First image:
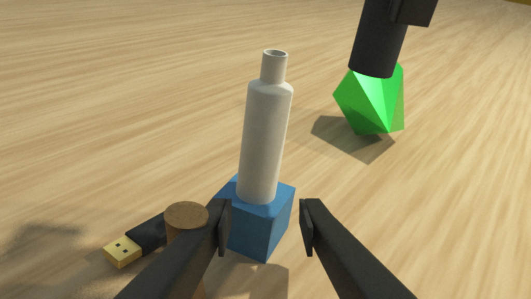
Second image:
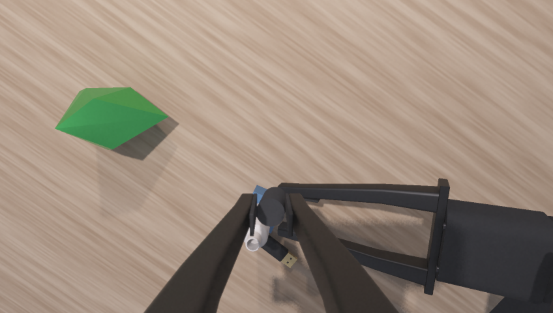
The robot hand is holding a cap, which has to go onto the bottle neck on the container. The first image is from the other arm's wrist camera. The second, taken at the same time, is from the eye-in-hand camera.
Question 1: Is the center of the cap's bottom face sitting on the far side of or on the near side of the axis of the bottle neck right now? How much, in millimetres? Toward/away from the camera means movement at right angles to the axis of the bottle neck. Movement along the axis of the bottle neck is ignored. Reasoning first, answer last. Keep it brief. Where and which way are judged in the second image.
The second image: leading end at [275, 198], bottle neck at [252, 244]
The first image: leading end at [369, 71], bottle neck at [275, 52]
Let g be the gap along the axis, d the offset away from the second image's camera, and s the offset to the right in the second image
s ≈ 6.8 mm
In the second image it looks -32.5 mm out along the axis: 0.43 g + 0.9 d - 0.03 s = -32.5
In the first image it looks -1.7 mm out along the axis: 0.96 g + 0.05 d - 0.26 s = -1.7
Solving: g = 2.0 mm, d = -36.8 mm
Answer: Near side, 36.8 mm

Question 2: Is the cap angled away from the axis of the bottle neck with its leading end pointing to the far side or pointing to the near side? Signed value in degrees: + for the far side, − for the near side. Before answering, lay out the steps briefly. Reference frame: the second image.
Leading end at [275, 198]
30 mm back along its center line: [270, 211]
If it were straight, that would be at [272, 213]
The difference has a component of 1.4 px to the near side
At about 1.67 px/mm, that's 1.4 / 1.67 = 0.8 mm
Its tail end leans asin(0.8 / 30) = 2° that way, so its leading end points to the far side
Answer: +2
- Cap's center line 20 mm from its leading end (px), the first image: [385, 15]
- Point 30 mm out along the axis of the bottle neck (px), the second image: [246, 266]
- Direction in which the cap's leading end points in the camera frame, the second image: [0.10, -0.11, 0.99]
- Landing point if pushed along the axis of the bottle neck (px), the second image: [275, 197]
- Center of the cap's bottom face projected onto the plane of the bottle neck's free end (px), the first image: [368, 76]
